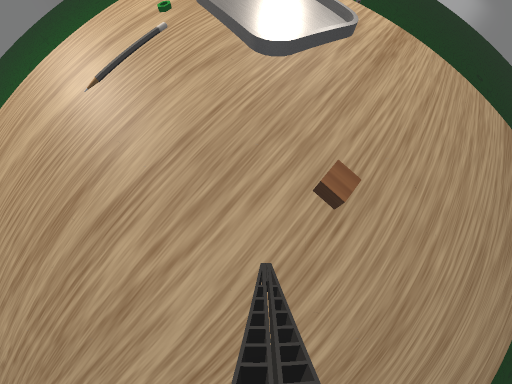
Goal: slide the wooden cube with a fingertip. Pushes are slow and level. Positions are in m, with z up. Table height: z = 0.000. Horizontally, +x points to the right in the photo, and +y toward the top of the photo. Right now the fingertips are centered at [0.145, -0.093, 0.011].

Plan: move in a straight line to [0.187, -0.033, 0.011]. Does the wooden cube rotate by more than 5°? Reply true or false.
true

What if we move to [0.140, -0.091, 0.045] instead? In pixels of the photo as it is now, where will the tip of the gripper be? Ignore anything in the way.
[260, 265]

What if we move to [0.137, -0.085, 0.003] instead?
[253, 256]

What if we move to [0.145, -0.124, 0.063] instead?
[272, 335]
